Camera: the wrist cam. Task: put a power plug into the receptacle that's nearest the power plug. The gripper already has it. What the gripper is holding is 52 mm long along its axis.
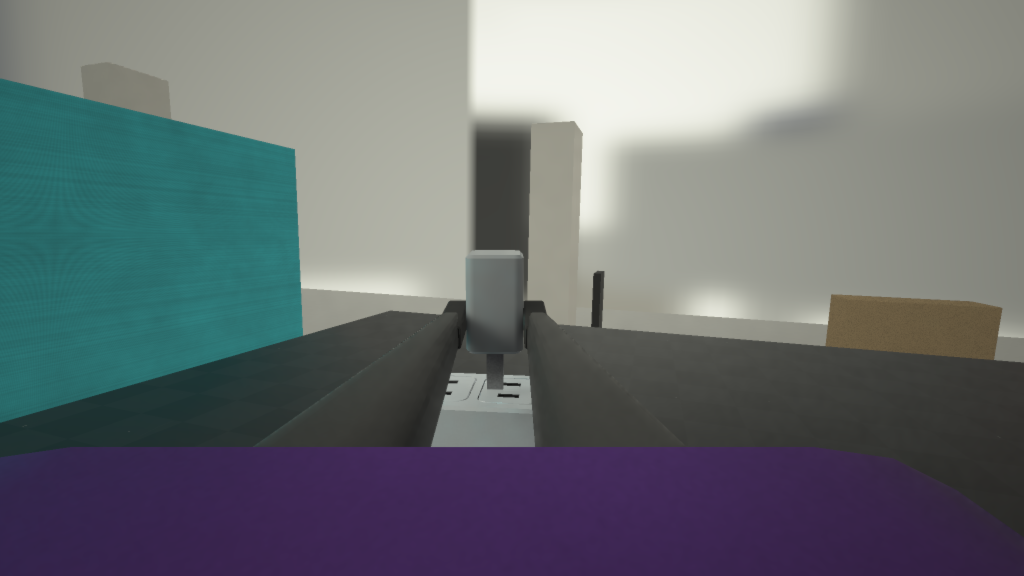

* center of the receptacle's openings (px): (509, 389)
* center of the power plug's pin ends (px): (495, 382)
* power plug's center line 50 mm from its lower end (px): (495, 257)
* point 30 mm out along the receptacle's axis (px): (510, 316)
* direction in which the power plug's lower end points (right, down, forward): [0.00, 0.98, 0.17]
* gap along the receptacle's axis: 3 mm
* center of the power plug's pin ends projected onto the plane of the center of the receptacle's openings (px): (495, 389)
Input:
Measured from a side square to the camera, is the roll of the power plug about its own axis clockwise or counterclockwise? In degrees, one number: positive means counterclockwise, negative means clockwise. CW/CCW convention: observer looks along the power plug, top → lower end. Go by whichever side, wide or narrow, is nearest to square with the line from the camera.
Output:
-2
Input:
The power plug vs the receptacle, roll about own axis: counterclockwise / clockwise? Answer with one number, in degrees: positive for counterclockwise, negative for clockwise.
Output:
4
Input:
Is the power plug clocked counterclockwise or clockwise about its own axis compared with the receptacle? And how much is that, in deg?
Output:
counterclockwise, 4°
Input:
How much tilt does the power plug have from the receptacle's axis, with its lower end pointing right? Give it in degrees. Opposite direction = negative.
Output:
1
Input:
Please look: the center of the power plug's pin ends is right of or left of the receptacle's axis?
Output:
left
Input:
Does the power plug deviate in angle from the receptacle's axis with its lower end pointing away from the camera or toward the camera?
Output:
away
